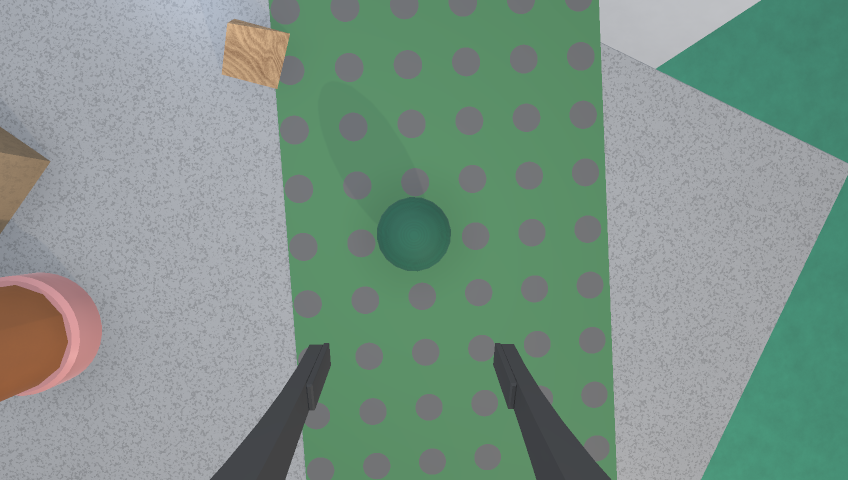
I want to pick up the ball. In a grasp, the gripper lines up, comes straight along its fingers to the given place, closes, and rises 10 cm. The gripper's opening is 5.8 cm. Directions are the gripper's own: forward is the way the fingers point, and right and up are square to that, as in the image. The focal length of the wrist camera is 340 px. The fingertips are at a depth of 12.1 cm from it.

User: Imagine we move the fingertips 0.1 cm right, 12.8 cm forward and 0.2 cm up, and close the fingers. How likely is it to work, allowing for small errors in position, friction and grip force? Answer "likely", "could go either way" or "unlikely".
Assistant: likely

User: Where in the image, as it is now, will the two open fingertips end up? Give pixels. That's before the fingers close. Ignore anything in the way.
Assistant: [373, 240] and [455, 241]

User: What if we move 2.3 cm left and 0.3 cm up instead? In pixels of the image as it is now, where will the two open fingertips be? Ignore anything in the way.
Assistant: [264, 346] and [430, 346]

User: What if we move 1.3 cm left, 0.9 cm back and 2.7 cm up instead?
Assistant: [273, 297] and [463, 298]

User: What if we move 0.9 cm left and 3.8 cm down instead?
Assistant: [313, 437] and [463, 436]

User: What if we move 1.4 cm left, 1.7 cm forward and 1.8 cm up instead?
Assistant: [300, 285] and [451, 286]

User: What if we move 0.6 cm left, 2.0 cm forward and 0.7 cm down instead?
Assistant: [327, 339] and [467, 339]

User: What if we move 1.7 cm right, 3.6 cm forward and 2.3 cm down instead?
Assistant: [386, 346] and [507, 346]

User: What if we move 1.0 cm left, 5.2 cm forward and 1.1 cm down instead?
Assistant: [336, 308] and [450, 308]

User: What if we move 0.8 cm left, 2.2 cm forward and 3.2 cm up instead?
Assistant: [316, 249] and [466, 250]
